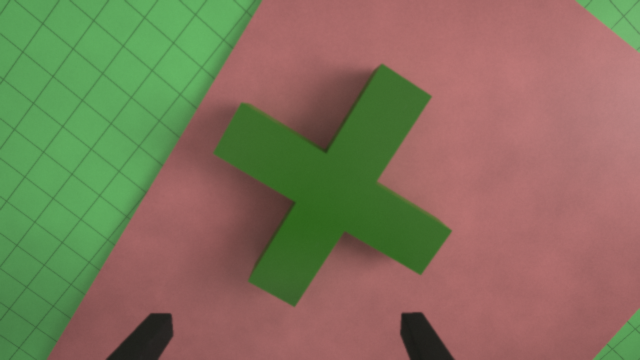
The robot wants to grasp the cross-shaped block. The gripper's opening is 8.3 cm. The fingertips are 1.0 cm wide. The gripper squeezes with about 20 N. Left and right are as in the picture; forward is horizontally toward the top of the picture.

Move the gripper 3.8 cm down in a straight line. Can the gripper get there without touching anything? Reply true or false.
false
